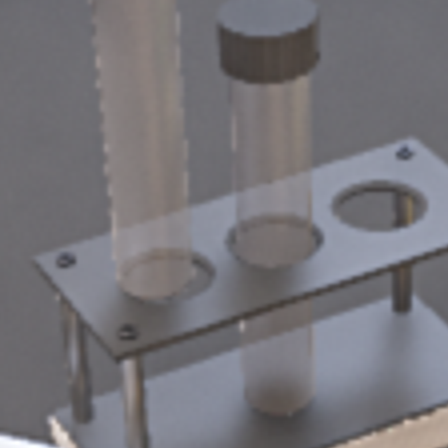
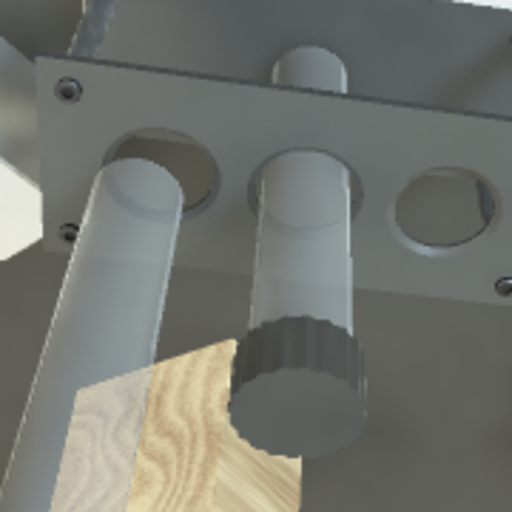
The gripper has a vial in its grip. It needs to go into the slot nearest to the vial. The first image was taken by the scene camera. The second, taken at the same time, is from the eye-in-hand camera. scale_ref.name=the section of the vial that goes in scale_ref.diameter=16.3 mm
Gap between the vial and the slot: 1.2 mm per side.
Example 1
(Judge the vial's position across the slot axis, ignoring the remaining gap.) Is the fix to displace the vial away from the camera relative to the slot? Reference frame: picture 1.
Yes
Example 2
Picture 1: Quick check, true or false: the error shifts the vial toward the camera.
True
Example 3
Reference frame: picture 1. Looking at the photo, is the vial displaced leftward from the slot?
Yes
